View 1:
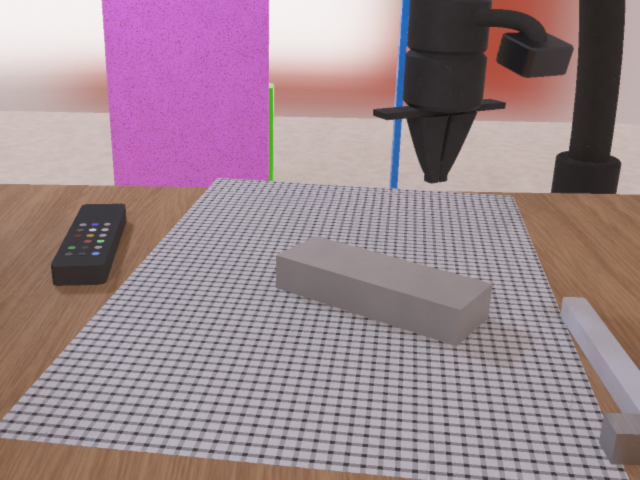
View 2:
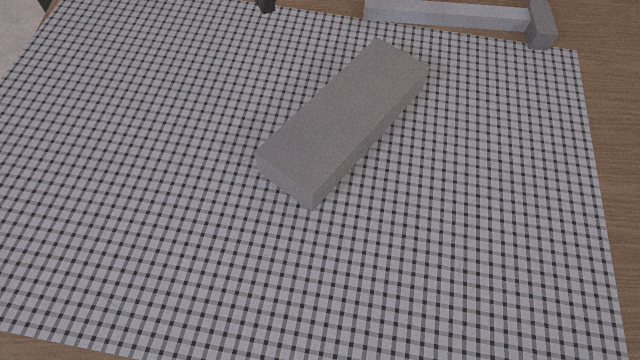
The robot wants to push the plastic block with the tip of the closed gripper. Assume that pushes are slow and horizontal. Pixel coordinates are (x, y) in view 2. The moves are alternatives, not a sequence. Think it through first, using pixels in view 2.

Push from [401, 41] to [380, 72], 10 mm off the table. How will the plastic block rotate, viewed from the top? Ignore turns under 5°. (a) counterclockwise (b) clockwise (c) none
Center of mass: [347, 117]
The line of the push goes through the center of mass.
That leaves almost no lever to turn it.
Answer: c

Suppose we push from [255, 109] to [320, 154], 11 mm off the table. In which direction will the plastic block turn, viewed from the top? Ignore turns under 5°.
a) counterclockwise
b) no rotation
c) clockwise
Center of mass: [347, 117]
Looking along the push, its line passes 45 mm right of the center of mass.
Pushing on the right turns it counterclockwise.
Answer: a

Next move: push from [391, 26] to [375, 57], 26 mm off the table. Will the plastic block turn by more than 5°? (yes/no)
Center of mass: [347, 117]
The line of the push goes through the center of mass.
That leaves almost no lever to turn it.
Answer: no

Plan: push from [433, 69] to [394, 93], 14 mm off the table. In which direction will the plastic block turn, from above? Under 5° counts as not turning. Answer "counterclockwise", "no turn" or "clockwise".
Center of mass: [347, 117]
Looking along the push, its line passes 3 mm left of the center of mass.
That leaves almost no lever to turn it.
Answer: no turn

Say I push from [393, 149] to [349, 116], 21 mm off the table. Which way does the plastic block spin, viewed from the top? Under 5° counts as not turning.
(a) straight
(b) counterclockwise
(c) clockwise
Center of mass: [347, 117]
Looking along the push, its line passes 1 mm left of the center of mass.
That leaves almost no lever to turn it.
Answer: a
